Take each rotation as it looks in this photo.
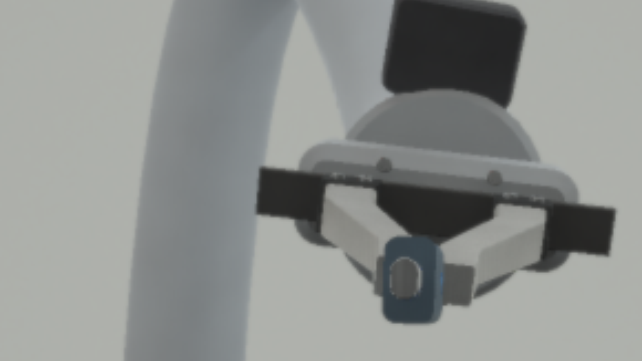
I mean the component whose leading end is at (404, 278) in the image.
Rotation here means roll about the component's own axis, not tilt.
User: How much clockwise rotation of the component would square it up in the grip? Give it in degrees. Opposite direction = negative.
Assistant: 5
